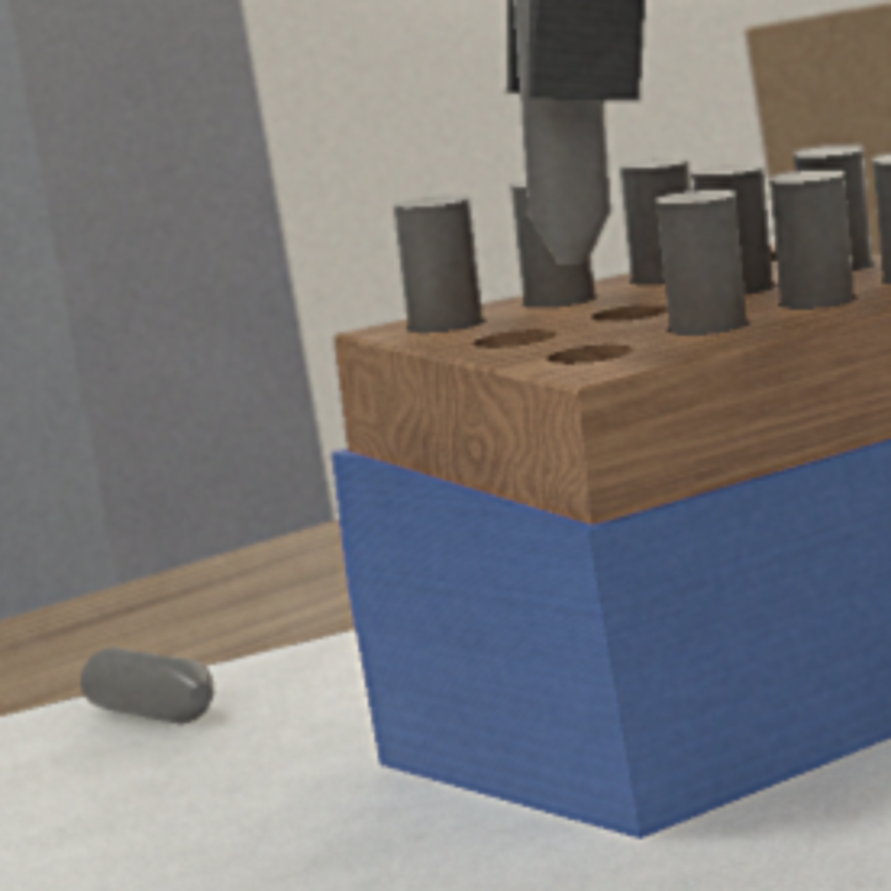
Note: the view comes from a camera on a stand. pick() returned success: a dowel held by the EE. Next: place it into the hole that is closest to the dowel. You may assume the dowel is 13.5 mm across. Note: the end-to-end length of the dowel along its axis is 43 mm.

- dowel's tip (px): (573, 262)
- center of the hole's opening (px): (589, 354)
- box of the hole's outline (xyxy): [546, 344, 633, 363]
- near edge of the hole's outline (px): (590, 362)
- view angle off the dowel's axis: 83°
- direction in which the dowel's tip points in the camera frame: [0.04, 0.99, 0.13]
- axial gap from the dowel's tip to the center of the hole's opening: 15.7 mm
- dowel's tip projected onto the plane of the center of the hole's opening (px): (583, 355)
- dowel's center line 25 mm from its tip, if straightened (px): (557, 112)

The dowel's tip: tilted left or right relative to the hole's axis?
left

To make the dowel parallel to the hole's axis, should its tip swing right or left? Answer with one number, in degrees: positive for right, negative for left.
2

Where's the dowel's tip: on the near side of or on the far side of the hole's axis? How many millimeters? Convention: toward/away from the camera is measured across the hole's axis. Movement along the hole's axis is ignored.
Can't tell exactly from this view: somewhere between 3.0 mm to the near side and 9.0 mm to the far side. A closer look or another angle would help.
